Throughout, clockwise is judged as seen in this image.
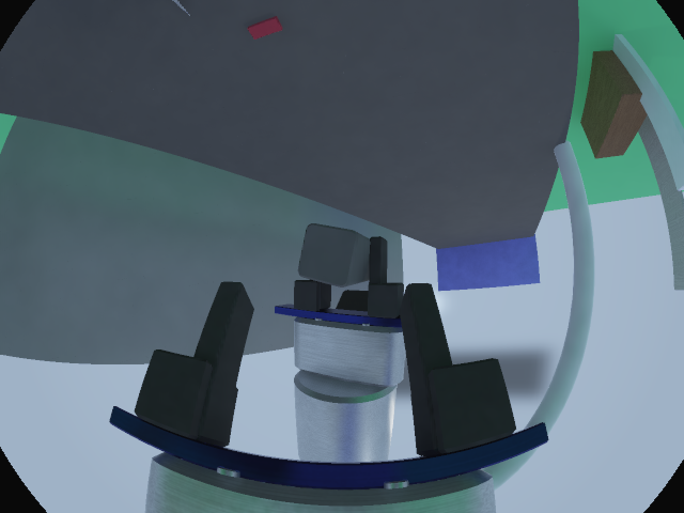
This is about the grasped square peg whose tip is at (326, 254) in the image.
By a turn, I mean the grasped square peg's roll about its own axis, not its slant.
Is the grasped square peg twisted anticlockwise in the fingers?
no
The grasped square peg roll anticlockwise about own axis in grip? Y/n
no
